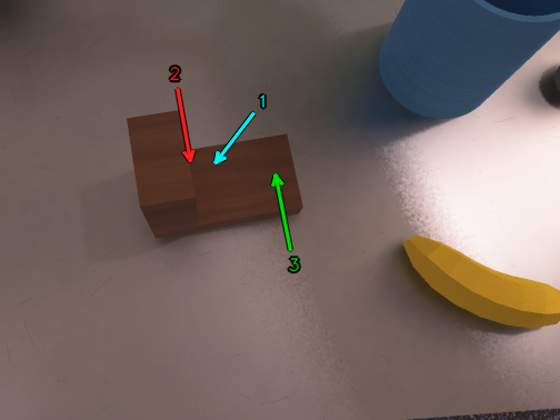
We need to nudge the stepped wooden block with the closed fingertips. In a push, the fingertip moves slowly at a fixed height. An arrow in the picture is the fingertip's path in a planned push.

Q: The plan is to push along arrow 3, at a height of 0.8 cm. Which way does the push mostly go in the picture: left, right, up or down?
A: up

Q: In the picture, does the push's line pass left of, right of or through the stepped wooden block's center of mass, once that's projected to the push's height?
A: Right of it

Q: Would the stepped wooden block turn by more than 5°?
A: Yes.
